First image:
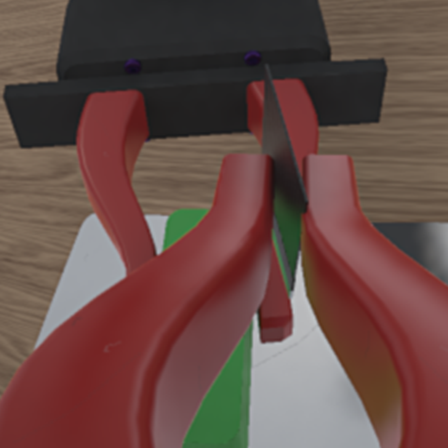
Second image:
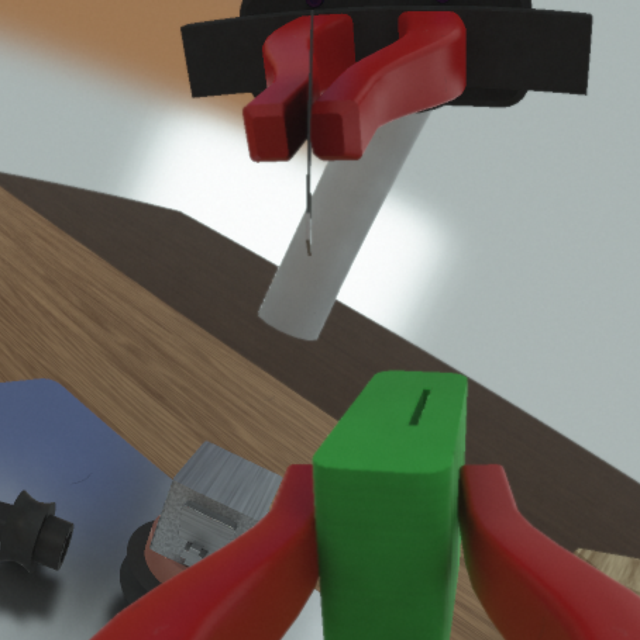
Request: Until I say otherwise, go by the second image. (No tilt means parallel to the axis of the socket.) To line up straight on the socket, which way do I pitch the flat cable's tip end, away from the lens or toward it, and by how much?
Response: Away from the lens, 9°

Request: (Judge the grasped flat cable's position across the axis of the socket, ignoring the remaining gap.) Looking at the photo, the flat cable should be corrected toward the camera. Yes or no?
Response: No

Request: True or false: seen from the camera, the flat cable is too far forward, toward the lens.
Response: True

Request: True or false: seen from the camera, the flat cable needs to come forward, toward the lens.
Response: False

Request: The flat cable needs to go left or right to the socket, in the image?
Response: Right
